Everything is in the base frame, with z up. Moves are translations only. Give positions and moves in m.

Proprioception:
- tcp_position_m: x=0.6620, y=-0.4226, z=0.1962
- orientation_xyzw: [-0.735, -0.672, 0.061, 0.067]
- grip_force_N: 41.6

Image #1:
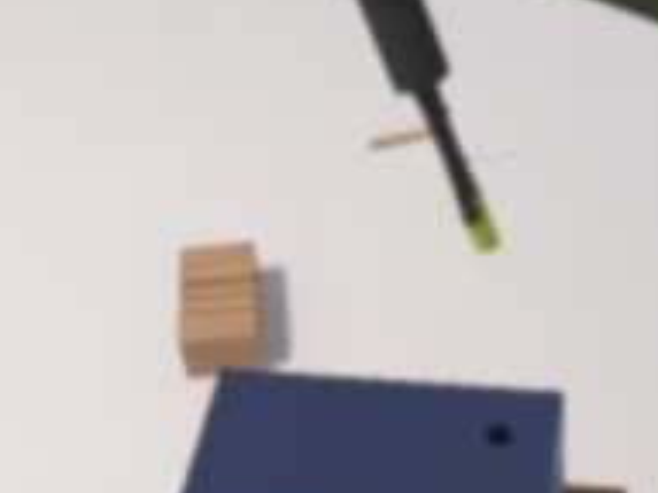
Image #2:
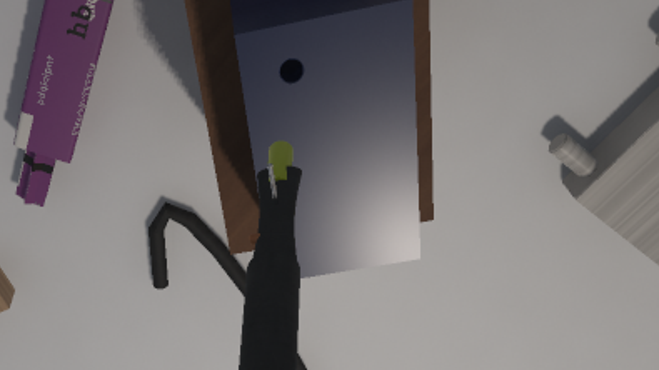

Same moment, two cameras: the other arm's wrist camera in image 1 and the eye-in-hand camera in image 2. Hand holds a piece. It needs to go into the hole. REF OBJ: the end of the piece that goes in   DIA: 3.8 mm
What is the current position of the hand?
x=0.6620, y=-0.4226, z=0.1962

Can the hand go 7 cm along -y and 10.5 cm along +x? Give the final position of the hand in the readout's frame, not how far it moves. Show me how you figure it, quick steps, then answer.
Now at x=0.6620, y=-0.4226, z=0.1962
Move by x=0.1050, y=-0.0700, z=0.0000
x: 0.6620 + 0.1050 = 0.7670
y: -0.4226 - 0.0700 = -0.4926
z: 0.1962 + 0.0000 = 0.1962
Final answer: x=0.7670, y=-0.4926, z=0.1962
